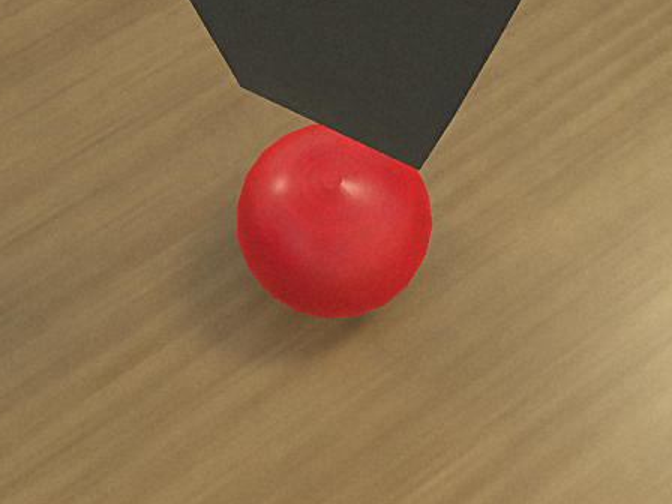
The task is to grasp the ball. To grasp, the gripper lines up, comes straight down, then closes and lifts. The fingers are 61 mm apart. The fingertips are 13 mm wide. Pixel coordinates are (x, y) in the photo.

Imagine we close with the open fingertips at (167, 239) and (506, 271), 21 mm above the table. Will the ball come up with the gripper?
Yes
